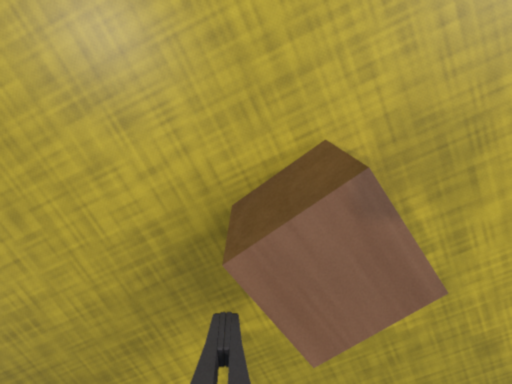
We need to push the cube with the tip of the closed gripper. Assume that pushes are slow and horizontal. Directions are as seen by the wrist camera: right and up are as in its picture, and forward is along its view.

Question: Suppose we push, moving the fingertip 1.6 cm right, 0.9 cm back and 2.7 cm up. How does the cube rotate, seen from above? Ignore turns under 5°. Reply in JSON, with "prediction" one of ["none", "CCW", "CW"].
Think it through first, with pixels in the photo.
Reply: The push goes from (226, 321) to (267, 259).
In the photo, it goes mostly up.
The center of mass is at (320, 241). Projected to the push's height, it's at (327, 256).
The push's line passes left of the center of mass.
Pushing up, left of the center of mass, turns it clockwise.
Answer: {"prediction": "CW"}

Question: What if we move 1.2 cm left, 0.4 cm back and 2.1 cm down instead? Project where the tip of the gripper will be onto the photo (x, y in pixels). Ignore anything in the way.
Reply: (196, 379)

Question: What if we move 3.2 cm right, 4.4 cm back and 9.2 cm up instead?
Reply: (330, 46)

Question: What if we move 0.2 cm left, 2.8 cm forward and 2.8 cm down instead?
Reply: (229, 353)

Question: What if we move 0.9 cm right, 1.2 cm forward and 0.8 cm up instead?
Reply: (249, 291)

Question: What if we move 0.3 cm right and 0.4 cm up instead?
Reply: (234, 311)

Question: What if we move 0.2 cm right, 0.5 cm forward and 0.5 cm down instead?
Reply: (233, 327)

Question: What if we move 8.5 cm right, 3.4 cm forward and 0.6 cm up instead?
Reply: (394, 281)
